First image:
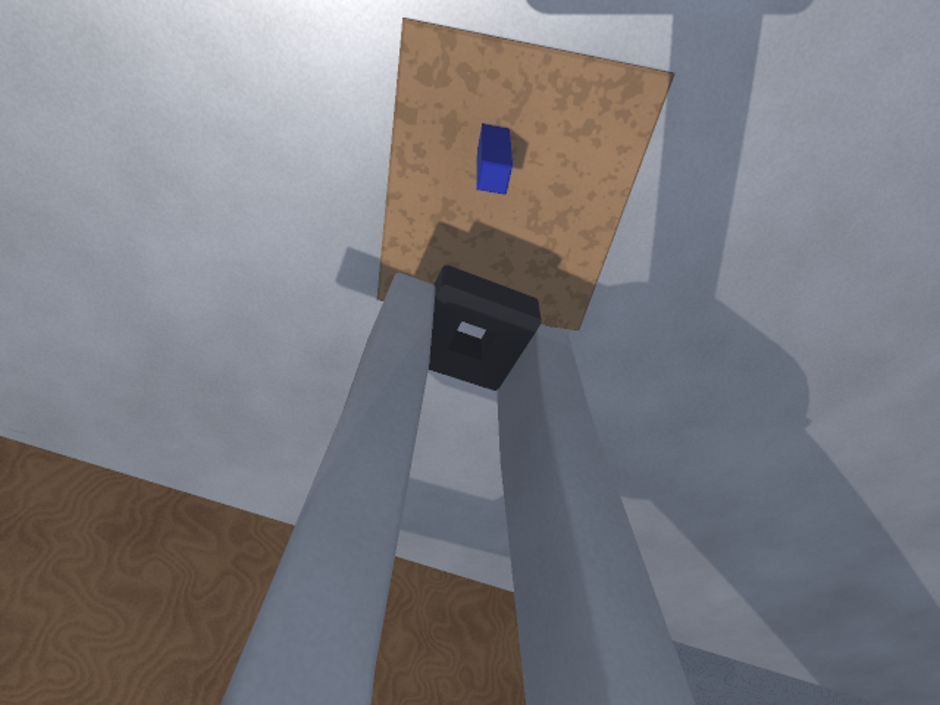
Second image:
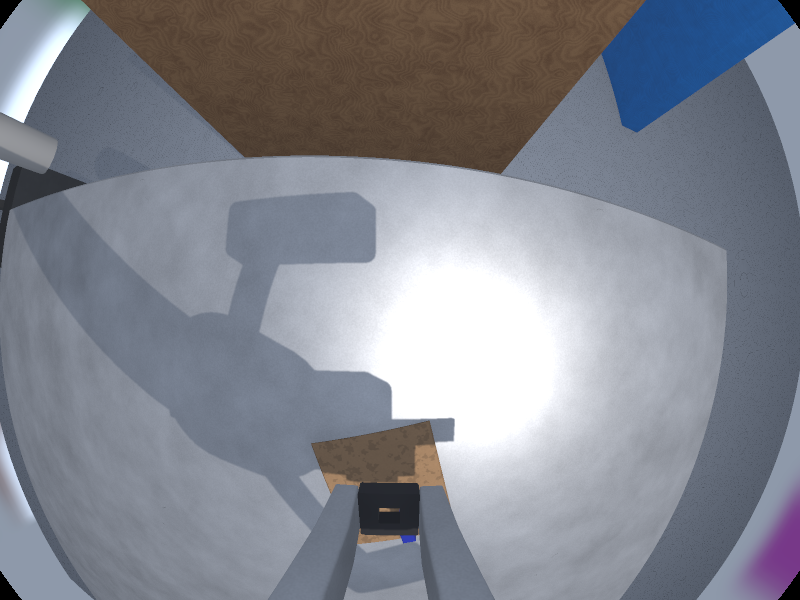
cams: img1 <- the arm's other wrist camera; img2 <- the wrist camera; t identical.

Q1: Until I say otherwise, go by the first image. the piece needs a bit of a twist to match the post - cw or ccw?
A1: ccw
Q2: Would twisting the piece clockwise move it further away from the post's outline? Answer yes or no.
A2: Yes
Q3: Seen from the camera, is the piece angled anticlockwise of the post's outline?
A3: No
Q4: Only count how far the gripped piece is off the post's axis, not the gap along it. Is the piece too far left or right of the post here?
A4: left
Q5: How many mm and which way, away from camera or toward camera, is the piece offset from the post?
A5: 30 mm away from the camera.
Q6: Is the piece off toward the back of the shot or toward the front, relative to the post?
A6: Toward the back
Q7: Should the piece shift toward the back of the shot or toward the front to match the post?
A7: Toward the front
